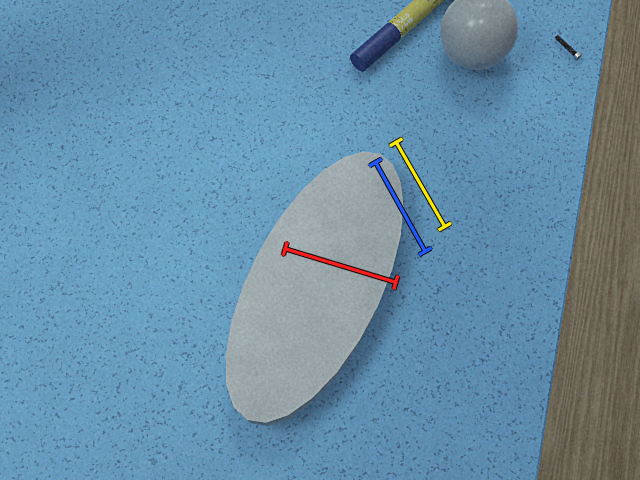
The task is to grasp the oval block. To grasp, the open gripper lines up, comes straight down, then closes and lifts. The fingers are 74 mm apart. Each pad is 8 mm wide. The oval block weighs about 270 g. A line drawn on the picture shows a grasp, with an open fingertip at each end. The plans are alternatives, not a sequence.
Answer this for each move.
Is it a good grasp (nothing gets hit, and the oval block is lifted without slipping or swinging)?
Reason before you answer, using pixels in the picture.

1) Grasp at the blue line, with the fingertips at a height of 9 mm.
Open fingertips: (375, 162) and (425, 251)
Way in: a finger hits the oval block at (371, 154).
Answer: No.

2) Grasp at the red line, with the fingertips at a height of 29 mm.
Open fingertips: (285, 248) and (395, 282)
Way in: clear.
Between the pads: nothing. They close 6 mm short of it.
Answer: No.
